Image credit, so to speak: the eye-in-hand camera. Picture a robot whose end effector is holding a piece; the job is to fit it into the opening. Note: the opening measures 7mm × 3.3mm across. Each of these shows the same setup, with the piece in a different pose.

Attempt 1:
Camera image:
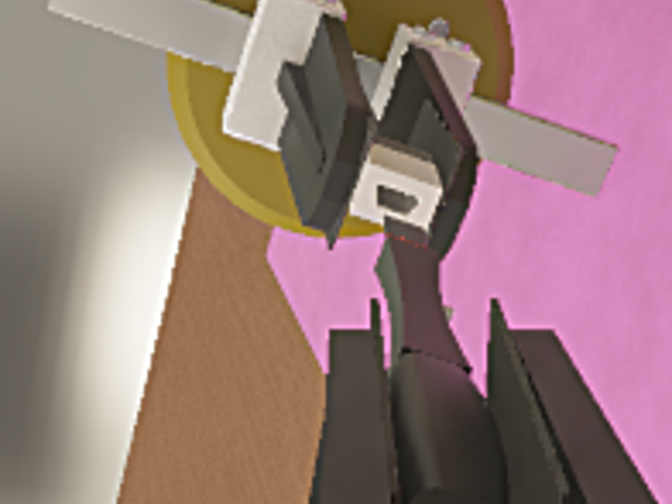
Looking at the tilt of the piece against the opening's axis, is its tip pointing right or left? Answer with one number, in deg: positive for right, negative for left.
0
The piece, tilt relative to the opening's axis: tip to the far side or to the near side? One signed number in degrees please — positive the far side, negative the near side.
0
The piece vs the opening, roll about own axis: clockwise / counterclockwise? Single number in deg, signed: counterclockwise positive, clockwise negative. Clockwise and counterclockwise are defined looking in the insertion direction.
0
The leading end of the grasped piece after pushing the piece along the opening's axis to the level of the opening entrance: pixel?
(396, 201)

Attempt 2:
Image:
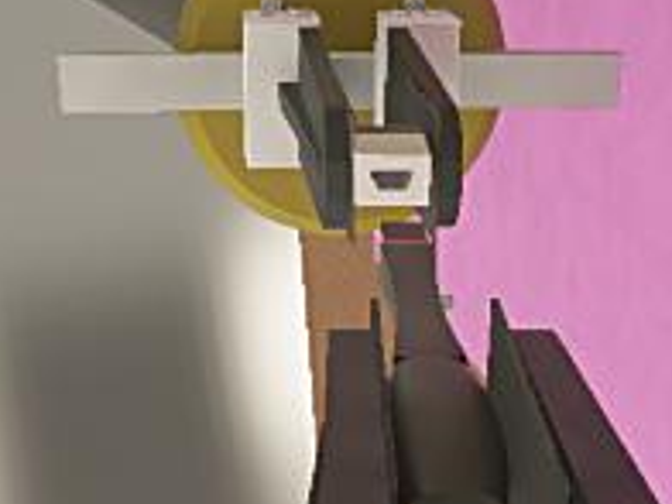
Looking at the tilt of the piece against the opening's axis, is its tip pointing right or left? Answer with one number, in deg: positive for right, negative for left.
0
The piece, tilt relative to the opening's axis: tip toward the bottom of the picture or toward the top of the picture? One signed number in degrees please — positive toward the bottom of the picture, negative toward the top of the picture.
0
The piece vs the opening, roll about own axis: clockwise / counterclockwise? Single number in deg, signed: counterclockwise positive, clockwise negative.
0
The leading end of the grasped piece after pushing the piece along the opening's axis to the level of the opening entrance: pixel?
(392, 180)

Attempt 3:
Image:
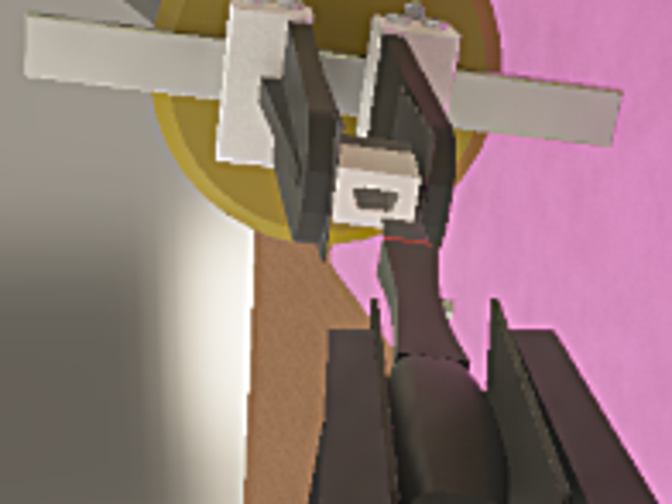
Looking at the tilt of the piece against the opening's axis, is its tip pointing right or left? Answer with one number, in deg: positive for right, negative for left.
0
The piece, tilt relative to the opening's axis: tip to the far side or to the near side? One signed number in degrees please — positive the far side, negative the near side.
0
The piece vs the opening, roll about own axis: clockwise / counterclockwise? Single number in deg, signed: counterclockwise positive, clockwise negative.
-1
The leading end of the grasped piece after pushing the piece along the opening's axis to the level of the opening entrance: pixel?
(397, 208)

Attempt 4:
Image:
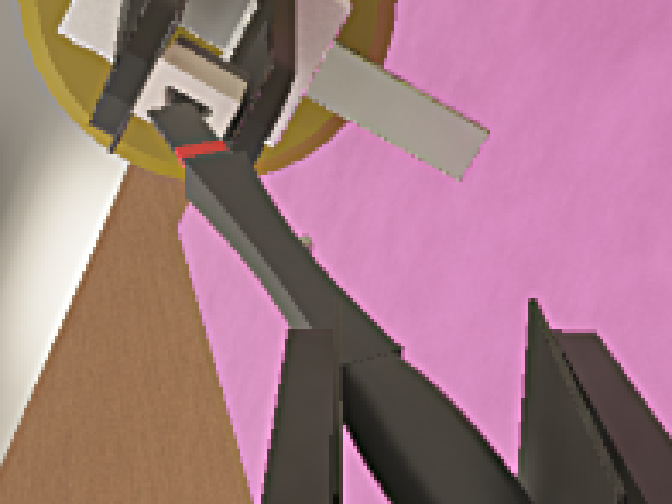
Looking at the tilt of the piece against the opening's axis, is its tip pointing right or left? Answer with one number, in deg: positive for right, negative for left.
-27
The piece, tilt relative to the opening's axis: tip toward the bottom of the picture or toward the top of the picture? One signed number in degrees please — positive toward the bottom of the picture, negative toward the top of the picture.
-19
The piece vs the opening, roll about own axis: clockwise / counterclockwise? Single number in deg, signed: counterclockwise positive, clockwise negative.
29
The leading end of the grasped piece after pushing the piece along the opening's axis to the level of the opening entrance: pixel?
(177, 101)

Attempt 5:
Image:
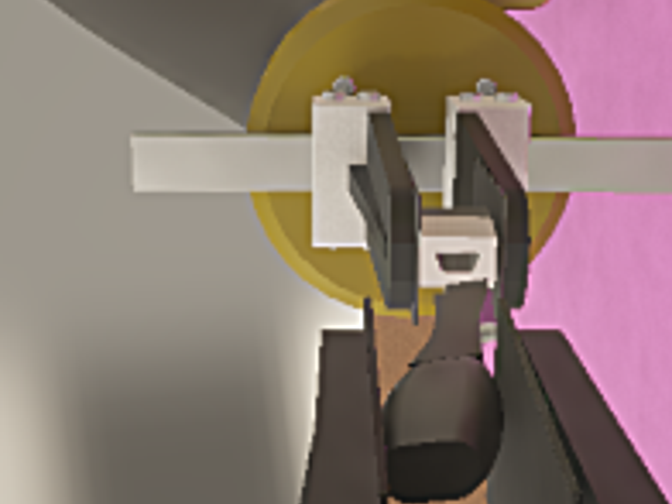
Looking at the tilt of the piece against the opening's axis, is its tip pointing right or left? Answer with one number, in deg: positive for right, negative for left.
5
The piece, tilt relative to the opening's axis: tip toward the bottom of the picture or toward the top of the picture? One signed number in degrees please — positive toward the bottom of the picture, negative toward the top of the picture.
5
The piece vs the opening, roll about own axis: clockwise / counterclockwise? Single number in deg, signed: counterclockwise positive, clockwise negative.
10
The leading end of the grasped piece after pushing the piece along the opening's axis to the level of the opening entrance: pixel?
(462, 253)

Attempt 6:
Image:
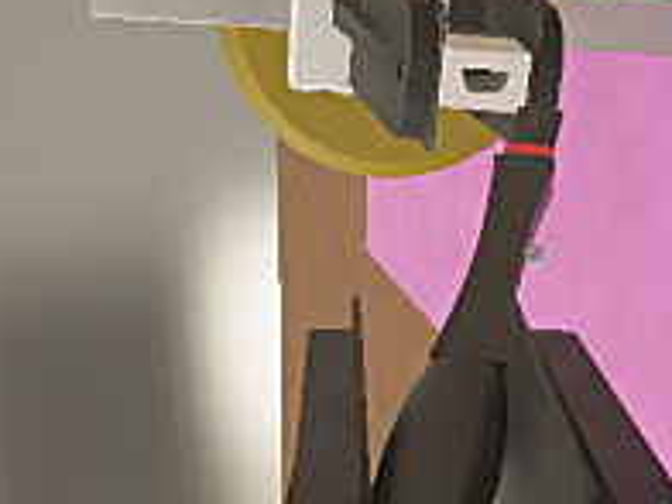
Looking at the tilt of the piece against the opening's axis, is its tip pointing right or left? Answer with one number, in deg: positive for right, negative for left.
15
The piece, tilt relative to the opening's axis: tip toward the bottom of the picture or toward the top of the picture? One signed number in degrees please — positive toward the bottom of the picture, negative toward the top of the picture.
-18
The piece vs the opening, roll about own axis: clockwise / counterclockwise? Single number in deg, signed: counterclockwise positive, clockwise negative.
4
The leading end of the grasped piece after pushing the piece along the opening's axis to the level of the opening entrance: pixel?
(523, 94)

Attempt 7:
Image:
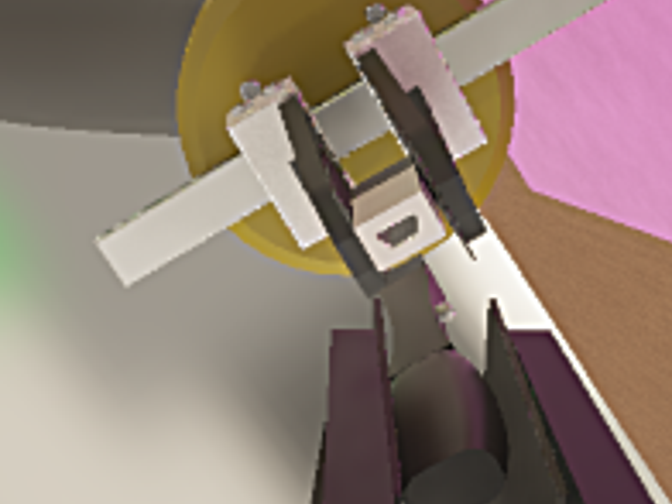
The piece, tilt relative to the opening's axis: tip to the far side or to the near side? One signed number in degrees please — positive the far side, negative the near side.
7
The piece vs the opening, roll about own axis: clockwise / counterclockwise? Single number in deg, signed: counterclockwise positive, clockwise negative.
0
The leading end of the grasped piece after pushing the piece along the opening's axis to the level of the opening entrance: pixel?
(398, 231)

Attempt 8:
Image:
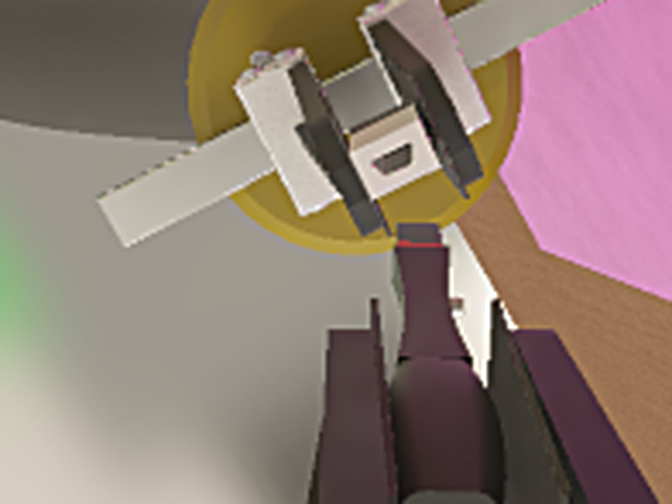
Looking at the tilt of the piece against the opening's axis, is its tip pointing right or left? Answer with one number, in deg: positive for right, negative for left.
1
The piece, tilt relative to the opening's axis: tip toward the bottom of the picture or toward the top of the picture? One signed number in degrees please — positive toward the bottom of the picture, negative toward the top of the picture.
-2
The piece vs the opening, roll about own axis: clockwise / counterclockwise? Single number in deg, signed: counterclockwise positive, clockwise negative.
-27
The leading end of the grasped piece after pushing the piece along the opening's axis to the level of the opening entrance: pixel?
(410, 195)
